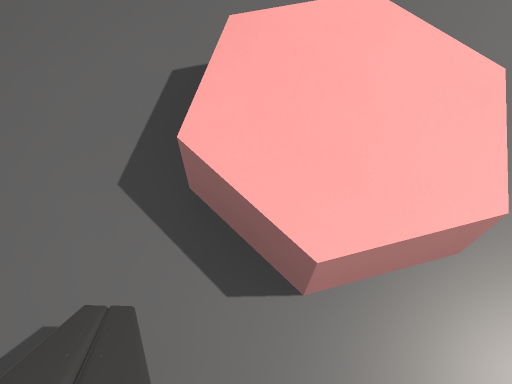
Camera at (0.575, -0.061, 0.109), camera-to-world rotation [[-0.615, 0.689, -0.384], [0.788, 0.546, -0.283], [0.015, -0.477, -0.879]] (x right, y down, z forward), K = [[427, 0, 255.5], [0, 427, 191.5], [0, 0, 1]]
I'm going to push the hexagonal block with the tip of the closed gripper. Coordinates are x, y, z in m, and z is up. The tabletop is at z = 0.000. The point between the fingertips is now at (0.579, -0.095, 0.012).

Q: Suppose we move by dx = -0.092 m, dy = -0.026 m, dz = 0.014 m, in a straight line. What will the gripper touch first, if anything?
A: The hexagonal block
